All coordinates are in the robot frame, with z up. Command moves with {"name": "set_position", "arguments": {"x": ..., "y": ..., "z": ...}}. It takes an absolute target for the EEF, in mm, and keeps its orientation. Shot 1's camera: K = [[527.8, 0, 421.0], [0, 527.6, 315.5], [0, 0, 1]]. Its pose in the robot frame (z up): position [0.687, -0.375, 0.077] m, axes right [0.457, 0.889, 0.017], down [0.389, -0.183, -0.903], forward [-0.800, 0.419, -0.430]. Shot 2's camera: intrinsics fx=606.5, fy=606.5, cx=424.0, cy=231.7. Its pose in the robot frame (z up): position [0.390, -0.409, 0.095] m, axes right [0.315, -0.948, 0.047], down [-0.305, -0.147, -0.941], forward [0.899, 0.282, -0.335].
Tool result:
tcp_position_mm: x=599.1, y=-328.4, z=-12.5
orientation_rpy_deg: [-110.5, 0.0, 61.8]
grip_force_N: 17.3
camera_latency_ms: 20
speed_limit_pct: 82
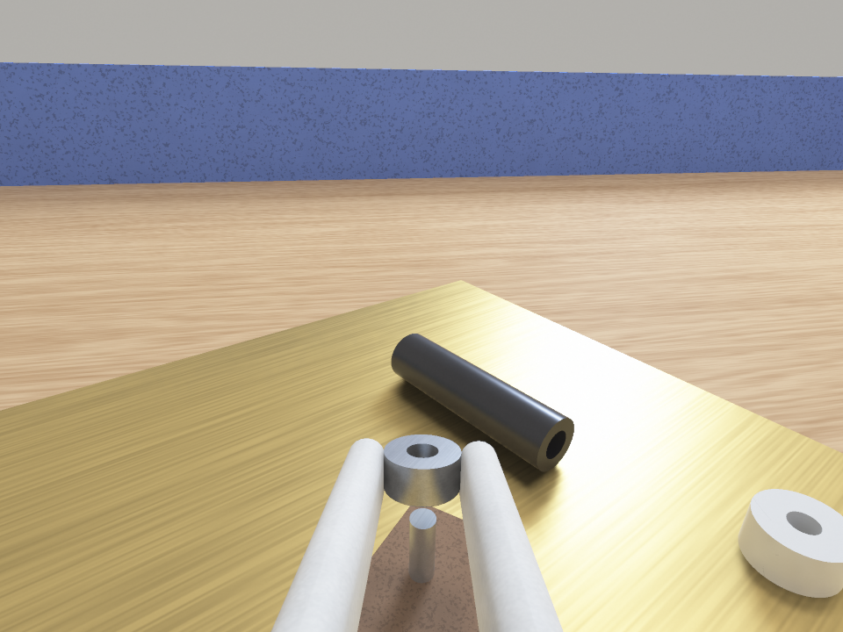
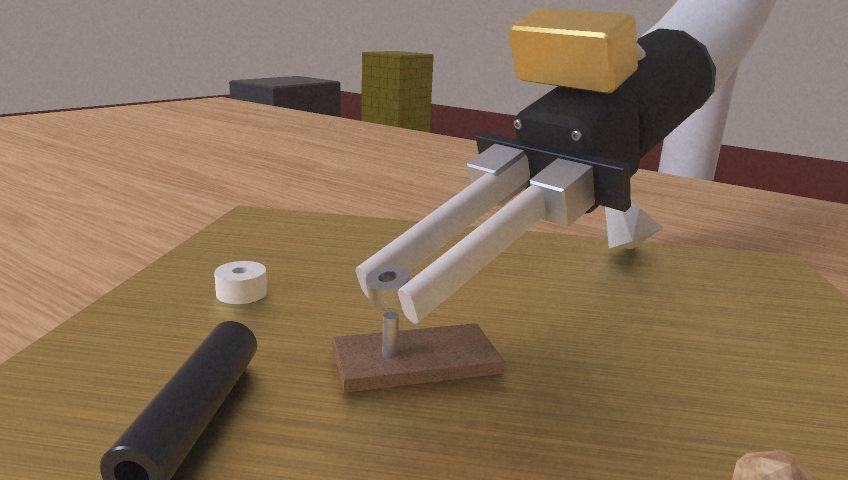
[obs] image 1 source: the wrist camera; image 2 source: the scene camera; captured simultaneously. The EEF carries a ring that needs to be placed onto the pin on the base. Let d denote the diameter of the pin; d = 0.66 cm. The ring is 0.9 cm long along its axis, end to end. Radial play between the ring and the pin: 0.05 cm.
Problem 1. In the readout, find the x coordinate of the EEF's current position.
599.1
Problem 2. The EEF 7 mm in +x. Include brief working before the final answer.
Now at x=599.1, y=-328.4, z=-12.5
Move by x=7.0, y=0.0, z=0.0
x: 599.1 + 7.0 = 606.1
y: -328.4 + 0.0 = -328.4
z: -12.5 + 0.0 = -12.5
Answer: {"name": "set_position", "arguments": {"x": 606.1, "y": -328.4, "z": -12.5}}
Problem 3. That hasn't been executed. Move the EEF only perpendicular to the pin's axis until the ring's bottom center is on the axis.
{"name": "set_position", "arguments": {"x": 599.9, "y": -328.3, "z": -12.5}}
